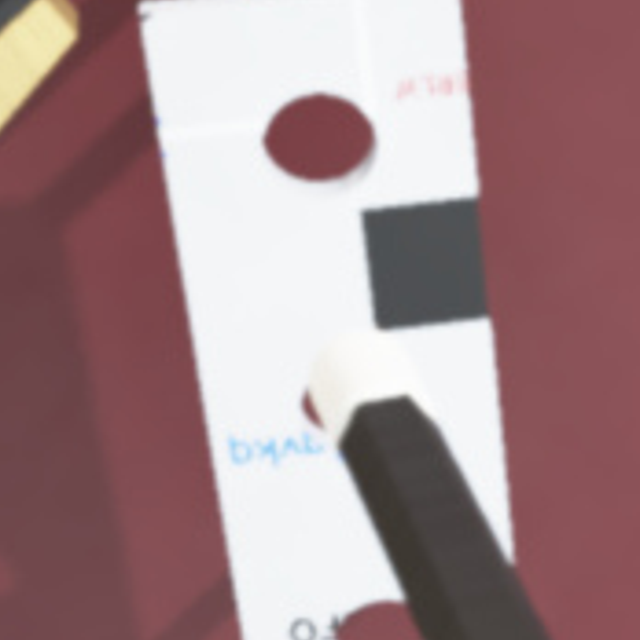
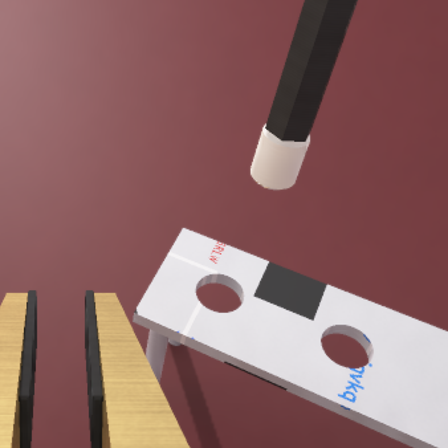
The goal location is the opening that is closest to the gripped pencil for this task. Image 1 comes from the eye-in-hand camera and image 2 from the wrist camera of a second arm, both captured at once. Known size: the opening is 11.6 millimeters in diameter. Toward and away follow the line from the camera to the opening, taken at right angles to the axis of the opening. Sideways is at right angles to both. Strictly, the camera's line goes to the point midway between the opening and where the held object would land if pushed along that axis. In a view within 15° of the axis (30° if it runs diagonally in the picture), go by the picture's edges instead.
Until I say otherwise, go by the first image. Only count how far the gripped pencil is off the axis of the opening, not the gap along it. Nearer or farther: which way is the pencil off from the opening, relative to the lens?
Farther
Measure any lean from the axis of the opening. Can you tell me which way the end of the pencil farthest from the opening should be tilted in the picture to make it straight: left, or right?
Left
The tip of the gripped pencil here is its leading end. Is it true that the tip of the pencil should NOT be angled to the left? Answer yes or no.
yes
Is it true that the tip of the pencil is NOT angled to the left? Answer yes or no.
no
